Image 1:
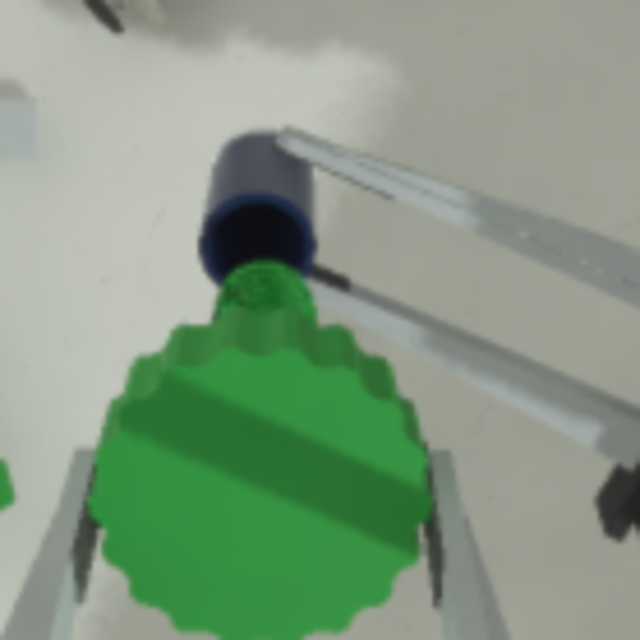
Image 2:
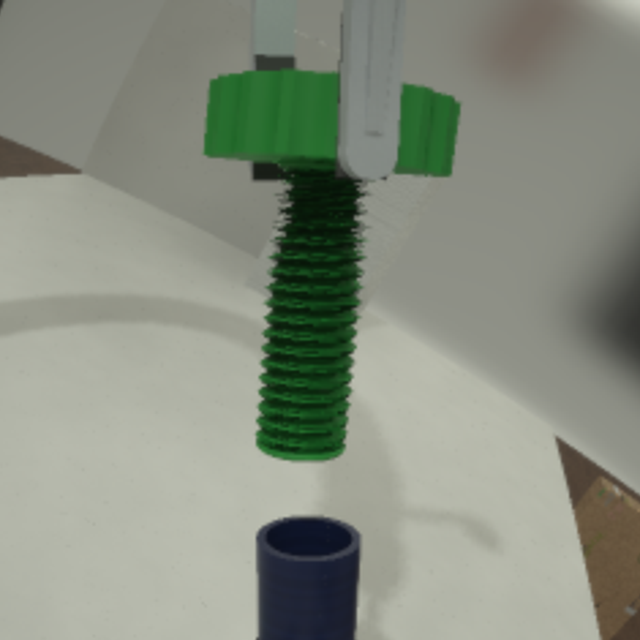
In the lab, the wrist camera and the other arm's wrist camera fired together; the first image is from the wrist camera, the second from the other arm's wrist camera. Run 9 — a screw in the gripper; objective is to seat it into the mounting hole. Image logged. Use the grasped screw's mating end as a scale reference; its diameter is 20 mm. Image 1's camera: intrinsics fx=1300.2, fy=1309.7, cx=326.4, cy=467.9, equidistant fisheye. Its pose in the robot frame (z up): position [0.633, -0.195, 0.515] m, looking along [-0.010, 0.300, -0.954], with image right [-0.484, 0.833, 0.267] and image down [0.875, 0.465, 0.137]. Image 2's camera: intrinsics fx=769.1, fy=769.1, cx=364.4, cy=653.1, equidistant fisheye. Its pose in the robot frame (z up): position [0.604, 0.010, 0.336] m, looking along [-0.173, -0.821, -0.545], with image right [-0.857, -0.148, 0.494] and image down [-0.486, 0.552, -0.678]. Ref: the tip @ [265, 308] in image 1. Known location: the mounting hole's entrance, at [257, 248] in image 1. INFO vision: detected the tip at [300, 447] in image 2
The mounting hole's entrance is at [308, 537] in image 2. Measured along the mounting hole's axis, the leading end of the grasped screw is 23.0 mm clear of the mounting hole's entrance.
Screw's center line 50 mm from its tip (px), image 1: [262, 424]
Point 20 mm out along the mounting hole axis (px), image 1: [254, 286]
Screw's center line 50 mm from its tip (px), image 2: [321, 215]
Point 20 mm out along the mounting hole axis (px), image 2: [311, 456]
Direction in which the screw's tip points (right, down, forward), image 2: [-0.11, 0.83, 0.55]
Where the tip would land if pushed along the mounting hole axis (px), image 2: [298, 542]
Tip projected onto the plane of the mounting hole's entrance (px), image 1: [267, 263]

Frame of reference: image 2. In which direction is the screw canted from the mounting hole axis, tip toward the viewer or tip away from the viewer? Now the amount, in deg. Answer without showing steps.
Toward, 0.4°

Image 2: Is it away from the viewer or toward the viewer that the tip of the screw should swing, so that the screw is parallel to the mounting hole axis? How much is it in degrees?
Away, 0.4°

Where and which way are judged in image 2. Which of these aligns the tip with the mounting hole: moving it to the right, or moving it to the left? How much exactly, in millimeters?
Right, 2.4 mm

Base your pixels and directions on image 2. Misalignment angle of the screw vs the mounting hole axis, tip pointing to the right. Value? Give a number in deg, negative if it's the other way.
-3.1

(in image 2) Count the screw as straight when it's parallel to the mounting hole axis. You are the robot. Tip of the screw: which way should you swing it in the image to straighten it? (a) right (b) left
a

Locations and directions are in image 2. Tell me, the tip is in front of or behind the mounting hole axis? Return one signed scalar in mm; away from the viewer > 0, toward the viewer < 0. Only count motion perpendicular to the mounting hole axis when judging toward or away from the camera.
-3.1

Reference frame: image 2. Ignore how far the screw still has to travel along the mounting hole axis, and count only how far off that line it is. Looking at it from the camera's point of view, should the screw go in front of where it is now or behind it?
behind
